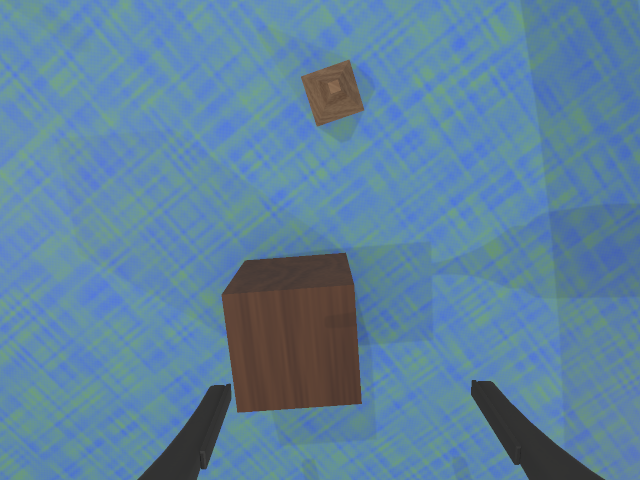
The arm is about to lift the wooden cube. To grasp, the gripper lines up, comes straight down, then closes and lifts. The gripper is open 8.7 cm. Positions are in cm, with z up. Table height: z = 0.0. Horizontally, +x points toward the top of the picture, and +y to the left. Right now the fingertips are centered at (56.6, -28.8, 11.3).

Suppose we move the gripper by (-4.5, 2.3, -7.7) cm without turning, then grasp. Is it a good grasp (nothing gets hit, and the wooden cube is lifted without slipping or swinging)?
No.

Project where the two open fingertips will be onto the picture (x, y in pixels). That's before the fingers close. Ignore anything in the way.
(223, 385) and (376, 383)

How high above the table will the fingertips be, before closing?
3.6 cm

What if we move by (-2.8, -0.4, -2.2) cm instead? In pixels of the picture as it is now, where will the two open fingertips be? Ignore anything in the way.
(253, 421) and (456, 417)

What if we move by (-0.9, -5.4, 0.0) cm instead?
(380, 411) and (617, 408)

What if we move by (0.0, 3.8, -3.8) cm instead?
(164, 343) and (356, 340)

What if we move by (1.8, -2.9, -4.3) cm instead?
(313, 302) and (504, 299)

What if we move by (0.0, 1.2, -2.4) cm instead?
(215, 358) and (422, 355)

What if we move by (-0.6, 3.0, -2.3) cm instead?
(173, 371) and (379, 368)

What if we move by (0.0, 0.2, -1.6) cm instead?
(235, 367) and (452, 364)
